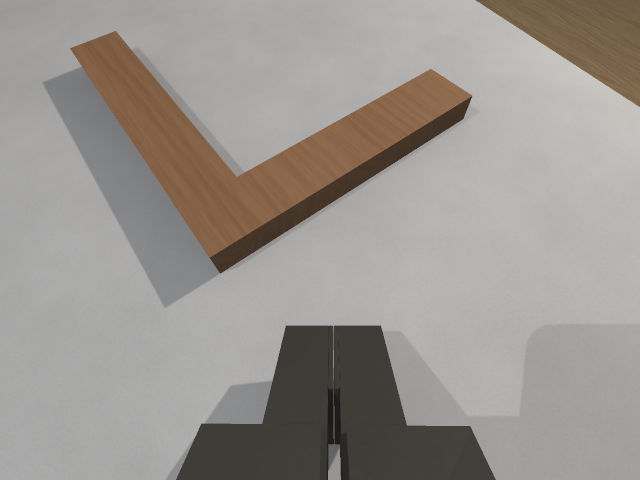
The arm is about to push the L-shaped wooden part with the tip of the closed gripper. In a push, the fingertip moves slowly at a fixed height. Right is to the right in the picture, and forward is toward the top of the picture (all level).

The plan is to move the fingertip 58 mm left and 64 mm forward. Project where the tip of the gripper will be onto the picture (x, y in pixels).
(186, 189)

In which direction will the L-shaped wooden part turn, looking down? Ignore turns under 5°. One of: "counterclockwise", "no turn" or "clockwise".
clockwise

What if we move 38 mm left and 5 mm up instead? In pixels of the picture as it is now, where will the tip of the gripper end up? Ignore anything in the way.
(205, 346)
